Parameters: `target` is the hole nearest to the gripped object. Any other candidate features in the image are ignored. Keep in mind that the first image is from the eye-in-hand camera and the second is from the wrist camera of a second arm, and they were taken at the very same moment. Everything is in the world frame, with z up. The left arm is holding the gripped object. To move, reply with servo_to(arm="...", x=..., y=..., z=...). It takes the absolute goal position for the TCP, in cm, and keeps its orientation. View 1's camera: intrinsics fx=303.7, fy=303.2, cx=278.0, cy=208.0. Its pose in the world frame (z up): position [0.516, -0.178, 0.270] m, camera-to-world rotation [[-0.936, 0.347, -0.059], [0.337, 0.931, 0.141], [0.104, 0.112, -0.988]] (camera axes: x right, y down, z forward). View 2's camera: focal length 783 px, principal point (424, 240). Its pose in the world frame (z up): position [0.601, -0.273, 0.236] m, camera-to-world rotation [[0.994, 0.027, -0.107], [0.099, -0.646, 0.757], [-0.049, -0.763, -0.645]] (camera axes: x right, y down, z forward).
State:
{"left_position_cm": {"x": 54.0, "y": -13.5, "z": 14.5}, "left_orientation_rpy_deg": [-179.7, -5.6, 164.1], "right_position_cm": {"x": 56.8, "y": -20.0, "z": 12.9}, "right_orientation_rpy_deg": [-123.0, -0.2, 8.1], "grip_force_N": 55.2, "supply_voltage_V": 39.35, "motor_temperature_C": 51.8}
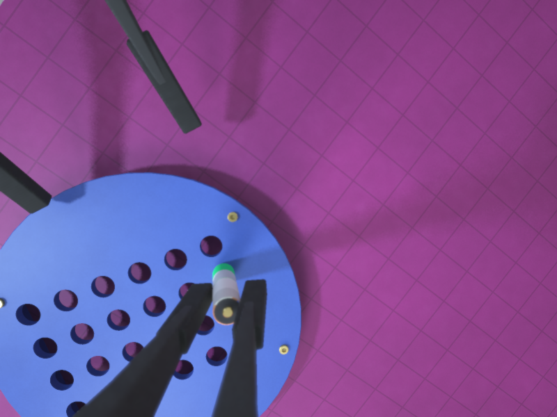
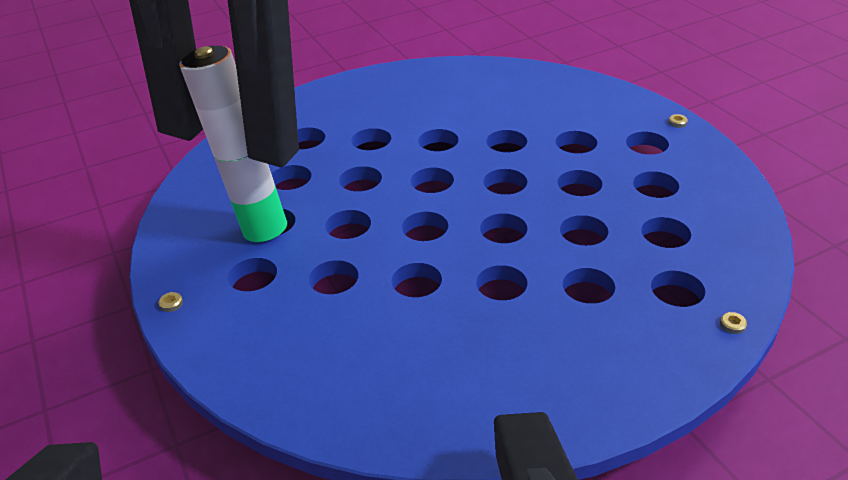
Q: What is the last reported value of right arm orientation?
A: [-123.0, -0.2, 8.1]
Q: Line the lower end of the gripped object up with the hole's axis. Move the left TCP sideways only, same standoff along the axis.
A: servo_to(arm="left", x=54.1, y=-13.2, z=14.5)
